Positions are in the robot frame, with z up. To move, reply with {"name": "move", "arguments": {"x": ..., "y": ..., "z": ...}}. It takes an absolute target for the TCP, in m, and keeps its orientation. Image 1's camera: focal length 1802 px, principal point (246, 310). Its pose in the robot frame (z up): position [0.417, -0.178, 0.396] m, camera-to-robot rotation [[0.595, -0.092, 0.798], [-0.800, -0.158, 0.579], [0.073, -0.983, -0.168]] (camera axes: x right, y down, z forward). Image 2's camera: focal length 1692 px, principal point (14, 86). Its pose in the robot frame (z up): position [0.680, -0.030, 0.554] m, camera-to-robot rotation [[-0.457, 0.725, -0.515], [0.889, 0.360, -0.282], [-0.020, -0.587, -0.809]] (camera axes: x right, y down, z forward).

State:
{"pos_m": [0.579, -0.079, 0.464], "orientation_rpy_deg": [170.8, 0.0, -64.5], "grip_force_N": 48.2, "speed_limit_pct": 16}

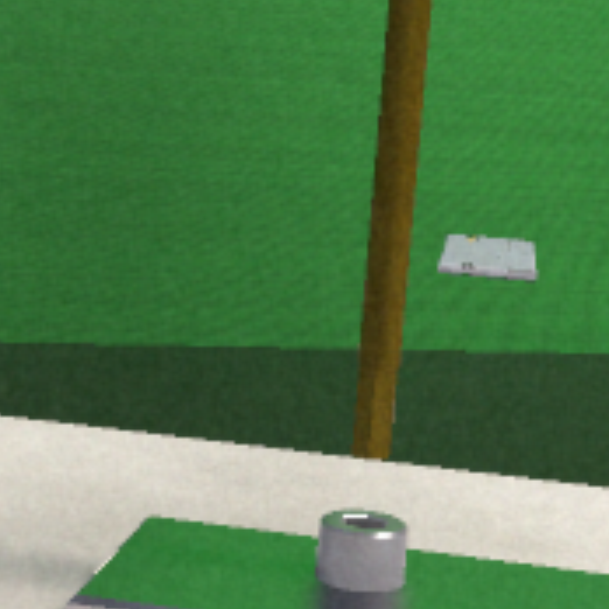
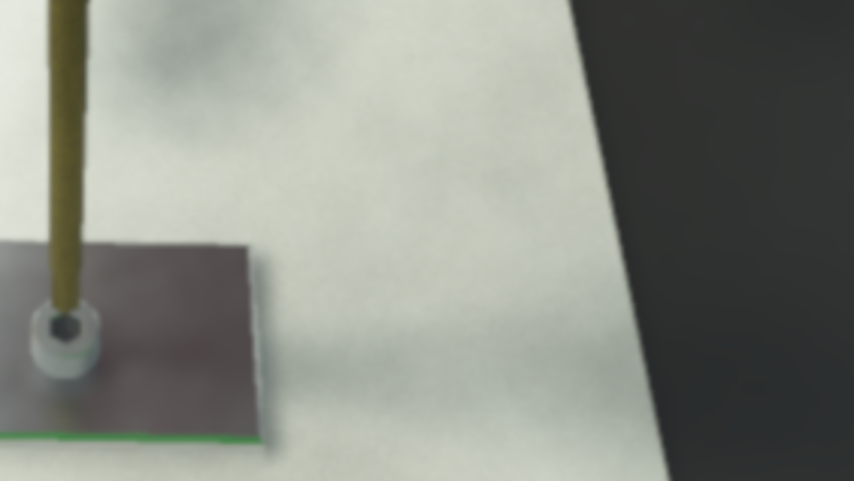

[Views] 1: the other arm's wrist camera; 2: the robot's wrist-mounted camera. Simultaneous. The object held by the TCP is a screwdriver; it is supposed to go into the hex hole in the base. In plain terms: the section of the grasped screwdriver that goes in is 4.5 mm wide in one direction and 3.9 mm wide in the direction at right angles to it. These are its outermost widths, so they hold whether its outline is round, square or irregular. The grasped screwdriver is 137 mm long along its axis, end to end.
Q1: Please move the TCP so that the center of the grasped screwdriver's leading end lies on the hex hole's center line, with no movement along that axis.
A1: {"name": "move", "arguments": {"x": 0.579, "y": -0.079, "z": 0.464}}
